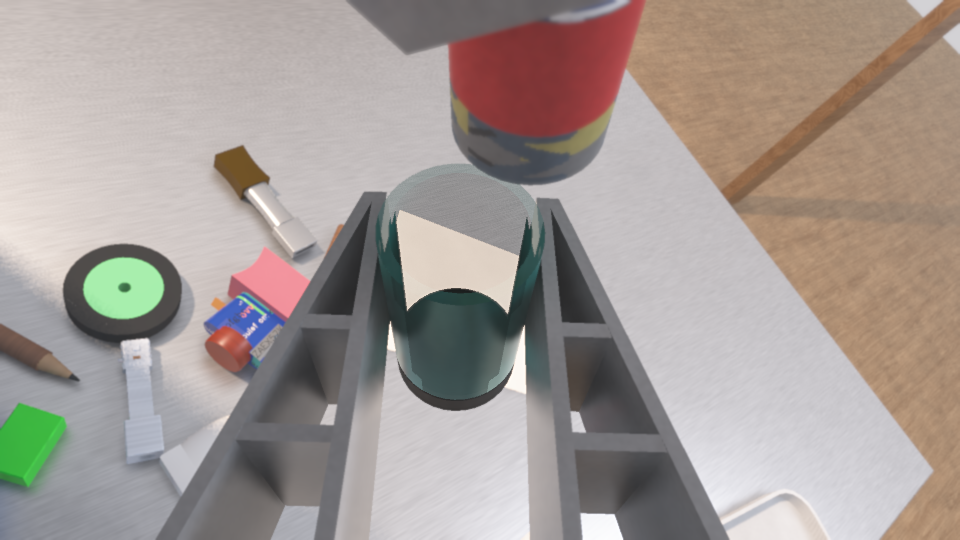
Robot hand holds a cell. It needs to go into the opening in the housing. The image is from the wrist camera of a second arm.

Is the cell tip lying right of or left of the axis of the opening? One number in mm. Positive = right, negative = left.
5.9
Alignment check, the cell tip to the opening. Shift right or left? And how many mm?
5.9 mm left
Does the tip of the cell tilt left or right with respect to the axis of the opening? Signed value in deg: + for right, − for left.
2
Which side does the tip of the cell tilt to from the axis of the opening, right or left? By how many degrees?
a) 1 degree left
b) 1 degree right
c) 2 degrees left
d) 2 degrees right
d
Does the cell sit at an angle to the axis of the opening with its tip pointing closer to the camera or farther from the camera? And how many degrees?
3 degrees farther
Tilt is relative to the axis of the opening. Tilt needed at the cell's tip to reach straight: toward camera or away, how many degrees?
Toward, 3°
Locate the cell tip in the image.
[528, 124]
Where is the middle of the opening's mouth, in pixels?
[460, 229]
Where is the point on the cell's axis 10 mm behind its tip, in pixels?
[538, 40]
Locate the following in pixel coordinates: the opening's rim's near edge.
[452, 292]
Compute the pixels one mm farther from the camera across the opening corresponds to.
7.0
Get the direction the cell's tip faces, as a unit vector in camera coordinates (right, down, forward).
[0.00, 0.45, 0.89]
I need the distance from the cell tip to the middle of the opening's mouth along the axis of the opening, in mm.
18.5
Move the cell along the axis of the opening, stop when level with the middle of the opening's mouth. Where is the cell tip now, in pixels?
[510, 233]
